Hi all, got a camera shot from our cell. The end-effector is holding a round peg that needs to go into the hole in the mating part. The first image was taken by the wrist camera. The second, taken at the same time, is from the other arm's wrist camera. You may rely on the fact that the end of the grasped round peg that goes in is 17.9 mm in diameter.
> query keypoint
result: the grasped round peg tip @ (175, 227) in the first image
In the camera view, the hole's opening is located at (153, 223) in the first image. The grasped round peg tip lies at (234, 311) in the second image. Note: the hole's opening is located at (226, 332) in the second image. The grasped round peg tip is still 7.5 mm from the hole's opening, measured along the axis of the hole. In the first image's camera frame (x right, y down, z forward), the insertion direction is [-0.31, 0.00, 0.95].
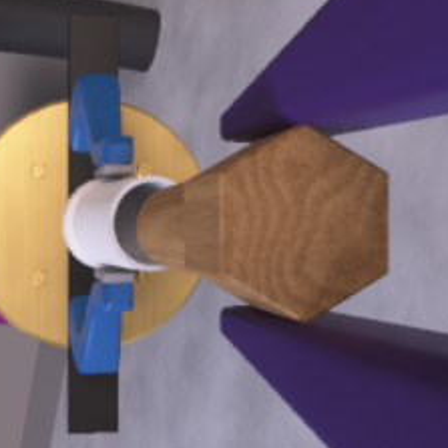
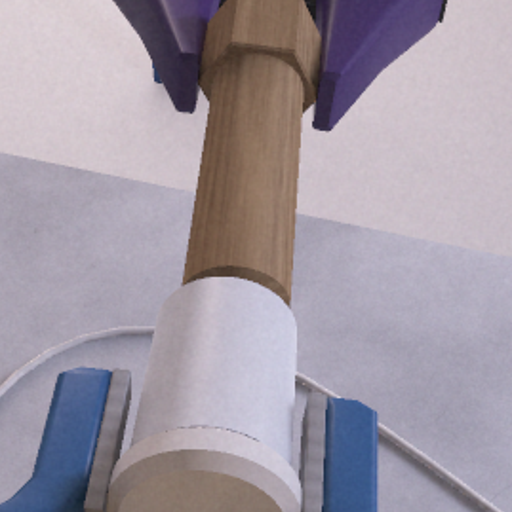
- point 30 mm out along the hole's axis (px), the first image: (211, 223)
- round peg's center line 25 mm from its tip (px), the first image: (203, 226)
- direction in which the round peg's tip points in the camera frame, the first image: [-0.12, 0.01, 0.99]
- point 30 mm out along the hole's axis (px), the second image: (240, 219)
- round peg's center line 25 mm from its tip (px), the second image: (246, 201)
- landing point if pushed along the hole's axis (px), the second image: (230, 343)
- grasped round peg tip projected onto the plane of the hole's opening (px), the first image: (162, 227)
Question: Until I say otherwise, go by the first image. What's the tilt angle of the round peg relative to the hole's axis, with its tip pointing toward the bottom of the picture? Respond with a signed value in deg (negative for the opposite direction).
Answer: 1
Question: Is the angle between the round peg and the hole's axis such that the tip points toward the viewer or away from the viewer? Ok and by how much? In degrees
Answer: 11 deg away
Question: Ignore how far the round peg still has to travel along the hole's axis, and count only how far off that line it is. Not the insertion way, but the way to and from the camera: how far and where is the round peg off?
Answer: 2.2 mm too far from the camera
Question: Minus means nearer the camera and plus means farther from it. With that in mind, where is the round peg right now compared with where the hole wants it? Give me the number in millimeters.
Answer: +2.2 mm
